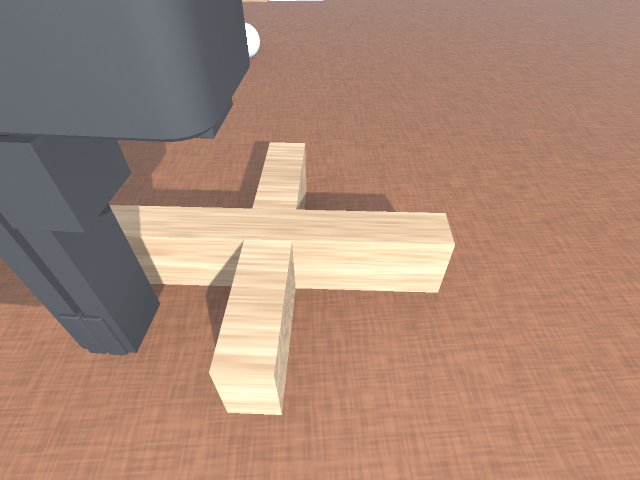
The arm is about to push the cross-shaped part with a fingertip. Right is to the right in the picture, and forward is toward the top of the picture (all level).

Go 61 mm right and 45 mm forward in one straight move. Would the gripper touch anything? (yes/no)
yes
